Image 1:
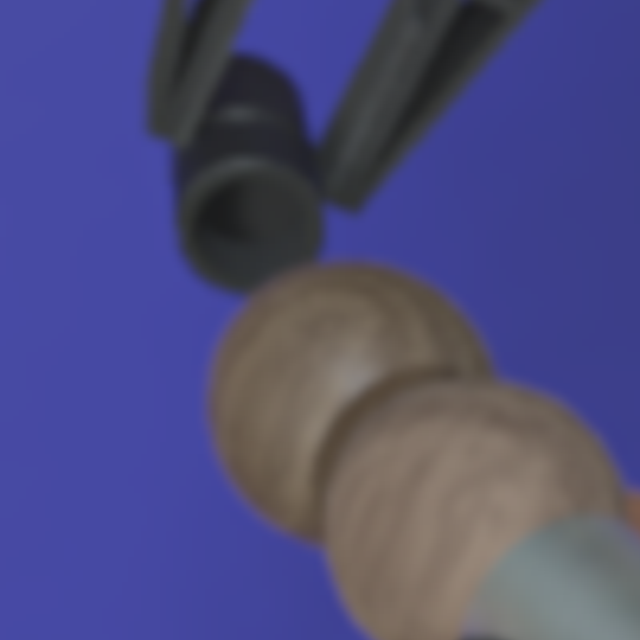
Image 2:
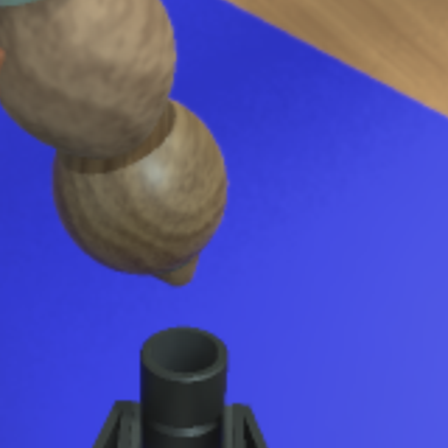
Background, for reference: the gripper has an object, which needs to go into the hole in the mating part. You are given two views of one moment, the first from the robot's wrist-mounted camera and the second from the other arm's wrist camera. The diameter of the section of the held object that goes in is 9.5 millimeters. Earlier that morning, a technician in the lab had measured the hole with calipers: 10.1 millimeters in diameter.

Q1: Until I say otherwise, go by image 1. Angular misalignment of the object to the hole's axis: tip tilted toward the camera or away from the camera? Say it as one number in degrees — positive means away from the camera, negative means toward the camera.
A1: -2.3
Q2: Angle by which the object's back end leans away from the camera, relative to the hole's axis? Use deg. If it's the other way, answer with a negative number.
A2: 2.3
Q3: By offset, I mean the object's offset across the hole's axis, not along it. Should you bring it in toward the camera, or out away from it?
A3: In toward the camera
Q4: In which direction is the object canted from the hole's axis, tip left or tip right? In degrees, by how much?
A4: left, 21.3°
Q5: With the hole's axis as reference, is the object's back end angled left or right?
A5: right
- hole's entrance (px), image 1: (251,231)
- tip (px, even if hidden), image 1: (262,314)
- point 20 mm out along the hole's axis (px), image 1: (265,341)
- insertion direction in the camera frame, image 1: [-0.21, -0.57, 0.80]
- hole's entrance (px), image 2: (184,351)
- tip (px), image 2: (181,277)
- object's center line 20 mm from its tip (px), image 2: (131,167)
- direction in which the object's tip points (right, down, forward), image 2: [0.30, 0.63, 0.72]
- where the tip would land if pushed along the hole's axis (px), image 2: (179,345)
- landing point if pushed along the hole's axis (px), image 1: (253,249)
